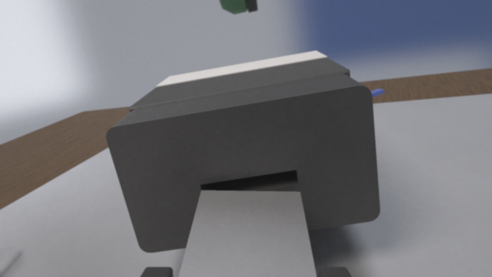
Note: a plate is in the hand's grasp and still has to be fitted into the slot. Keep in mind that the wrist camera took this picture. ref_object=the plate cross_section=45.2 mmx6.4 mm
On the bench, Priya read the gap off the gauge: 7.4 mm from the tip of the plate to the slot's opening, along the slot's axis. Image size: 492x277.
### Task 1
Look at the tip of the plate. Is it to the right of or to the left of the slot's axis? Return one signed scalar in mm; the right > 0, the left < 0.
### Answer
0.6

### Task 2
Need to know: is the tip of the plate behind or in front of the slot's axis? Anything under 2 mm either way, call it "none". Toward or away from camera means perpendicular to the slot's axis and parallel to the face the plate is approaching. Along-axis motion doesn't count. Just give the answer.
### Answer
Behind

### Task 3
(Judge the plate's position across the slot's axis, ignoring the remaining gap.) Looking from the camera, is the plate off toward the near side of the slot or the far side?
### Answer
Far side

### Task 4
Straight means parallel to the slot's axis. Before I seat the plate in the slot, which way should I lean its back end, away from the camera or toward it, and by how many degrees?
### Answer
Toward the camera, by 6 degrees.

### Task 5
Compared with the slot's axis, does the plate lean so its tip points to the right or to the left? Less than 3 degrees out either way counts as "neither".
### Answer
neither

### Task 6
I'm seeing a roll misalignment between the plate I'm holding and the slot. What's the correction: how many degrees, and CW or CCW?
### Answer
10° CCW
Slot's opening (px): (249, 184)
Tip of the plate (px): (250, 196)
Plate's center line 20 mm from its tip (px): (249, 223)
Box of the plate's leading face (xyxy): [201, 190, 300, 203]
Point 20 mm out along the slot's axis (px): (249, 204)
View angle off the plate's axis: 33 degrees
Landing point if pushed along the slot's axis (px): (250, 189)
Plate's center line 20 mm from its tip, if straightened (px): (250, 219)
